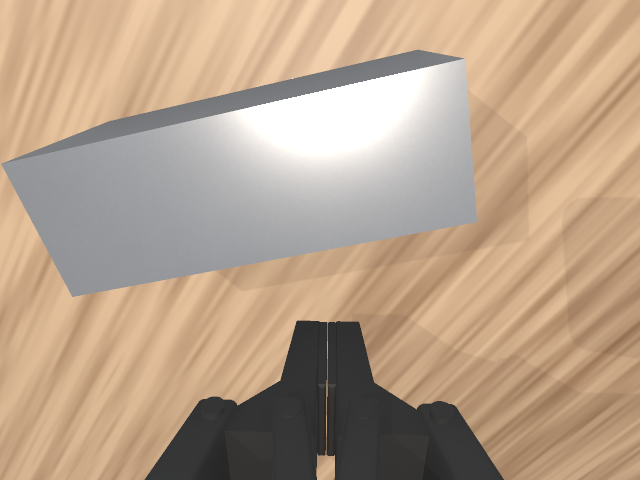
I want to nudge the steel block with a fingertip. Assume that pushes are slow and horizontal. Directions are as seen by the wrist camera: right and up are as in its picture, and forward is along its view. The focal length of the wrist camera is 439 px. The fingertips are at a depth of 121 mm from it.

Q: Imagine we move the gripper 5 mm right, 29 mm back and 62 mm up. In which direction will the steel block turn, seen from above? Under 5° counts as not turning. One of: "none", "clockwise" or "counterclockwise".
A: counterclockwise
